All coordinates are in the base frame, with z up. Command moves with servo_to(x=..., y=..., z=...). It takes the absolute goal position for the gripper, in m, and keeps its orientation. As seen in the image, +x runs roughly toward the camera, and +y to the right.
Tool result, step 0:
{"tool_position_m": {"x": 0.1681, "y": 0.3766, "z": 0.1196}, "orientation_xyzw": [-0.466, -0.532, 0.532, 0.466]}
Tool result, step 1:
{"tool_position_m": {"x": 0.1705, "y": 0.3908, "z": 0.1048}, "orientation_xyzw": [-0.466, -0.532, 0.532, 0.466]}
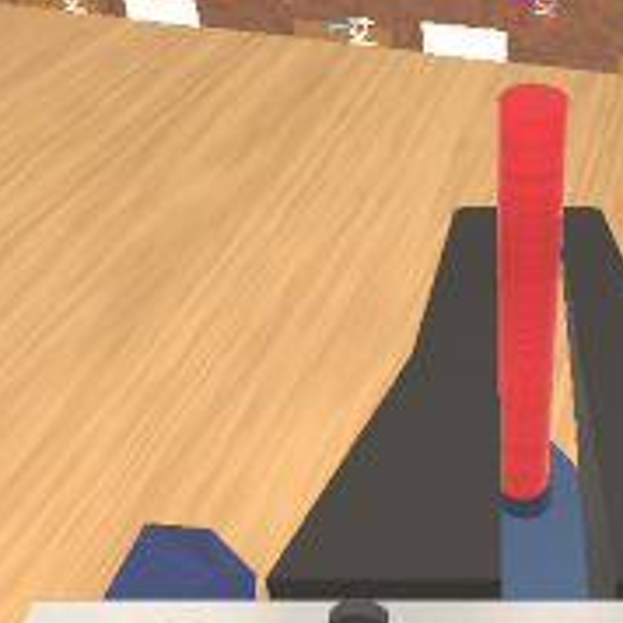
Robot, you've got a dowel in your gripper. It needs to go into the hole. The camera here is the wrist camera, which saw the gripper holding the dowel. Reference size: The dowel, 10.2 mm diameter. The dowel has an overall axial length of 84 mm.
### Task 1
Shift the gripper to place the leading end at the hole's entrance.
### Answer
servo_to(x=0.1700, y=0.3913, z=0.0996)

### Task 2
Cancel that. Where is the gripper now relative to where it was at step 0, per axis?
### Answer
{"x": 0.0024, "y": 0.0142, "z": -0.0148}

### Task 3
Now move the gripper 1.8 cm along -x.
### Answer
servo_to(x=0.1525, y=0.3908, z=0.1048)
